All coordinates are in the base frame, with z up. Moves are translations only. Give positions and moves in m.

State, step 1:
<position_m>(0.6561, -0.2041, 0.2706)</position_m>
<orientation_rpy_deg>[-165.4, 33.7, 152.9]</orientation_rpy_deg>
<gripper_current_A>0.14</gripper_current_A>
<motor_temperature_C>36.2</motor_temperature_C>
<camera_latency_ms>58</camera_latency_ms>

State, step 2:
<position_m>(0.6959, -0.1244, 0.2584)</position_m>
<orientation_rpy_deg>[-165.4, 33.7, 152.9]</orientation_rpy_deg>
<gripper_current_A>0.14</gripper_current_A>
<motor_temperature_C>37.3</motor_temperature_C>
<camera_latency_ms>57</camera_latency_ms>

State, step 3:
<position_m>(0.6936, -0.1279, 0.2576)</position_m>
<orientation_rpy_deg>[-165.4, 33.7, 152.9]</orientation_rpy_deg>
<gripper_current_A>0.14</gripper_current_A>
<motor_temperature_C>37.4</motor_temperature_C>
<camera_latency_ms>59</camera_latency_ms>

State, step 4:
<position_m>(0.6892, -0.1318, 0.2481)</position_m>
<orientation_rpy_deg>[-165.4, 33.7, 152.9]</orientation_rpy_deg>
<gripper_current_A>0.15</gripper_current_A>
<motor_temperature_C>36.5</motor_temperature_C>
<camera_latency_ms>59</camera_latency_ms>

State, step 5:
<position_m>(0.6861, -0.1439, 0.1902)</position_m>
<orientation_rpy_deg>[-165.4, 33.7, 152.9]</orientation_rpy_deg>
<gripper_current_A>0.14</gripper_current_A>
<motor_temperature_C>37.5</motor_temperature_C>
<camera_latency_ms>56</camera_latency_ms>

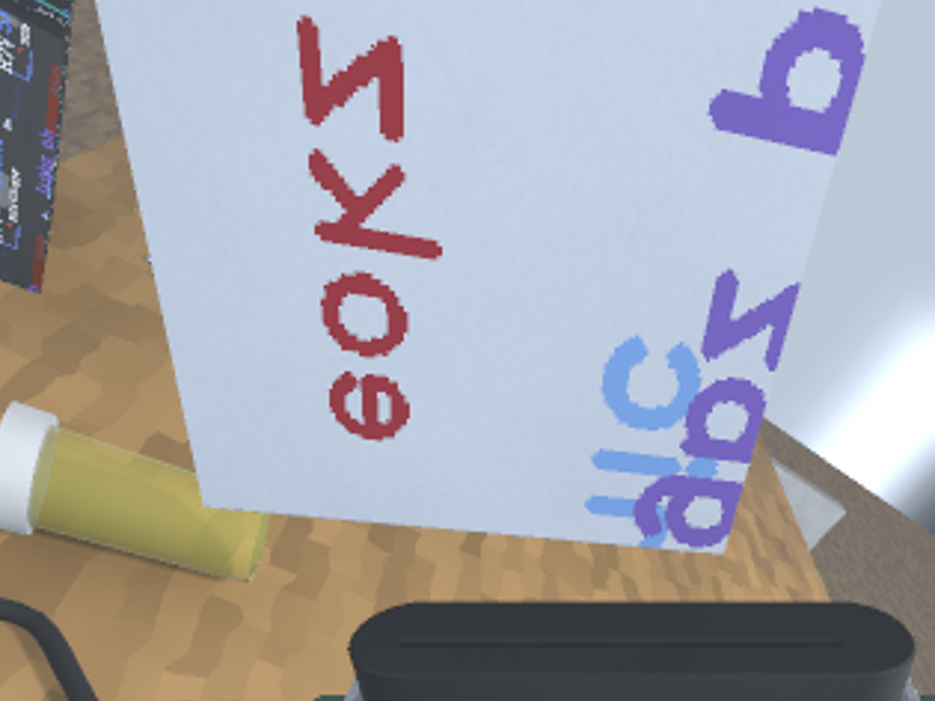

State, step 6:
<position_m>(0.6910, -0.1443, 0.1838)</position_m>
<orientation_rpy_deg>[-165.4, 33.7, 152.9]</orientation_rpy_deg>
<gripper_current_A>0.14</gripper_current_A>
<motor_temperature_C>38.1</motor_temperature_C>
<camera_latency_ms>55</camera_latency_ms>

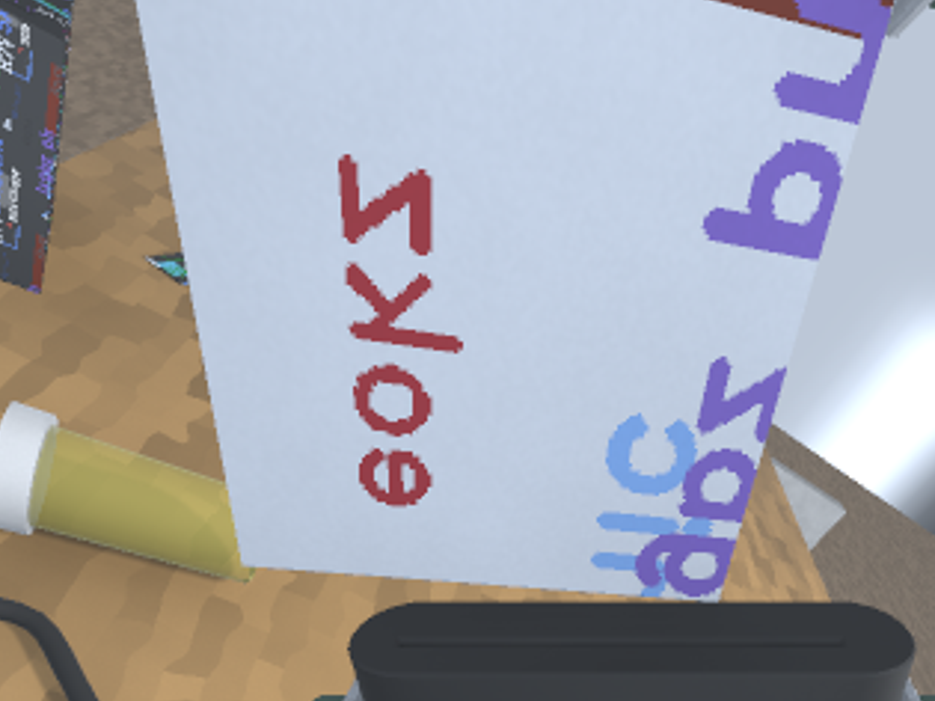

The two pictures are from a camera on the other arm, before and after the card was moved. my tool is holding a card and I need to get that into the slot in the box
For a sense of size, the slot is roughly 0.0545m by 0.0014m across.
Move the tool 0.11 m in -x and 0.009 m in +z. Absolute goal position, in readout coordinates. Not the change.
(0.5810, -0.1443, 0.1928)
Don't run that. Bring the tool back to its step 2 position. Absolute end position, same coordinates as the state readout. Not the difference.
(0.6959, -0.1244, 0.2584)
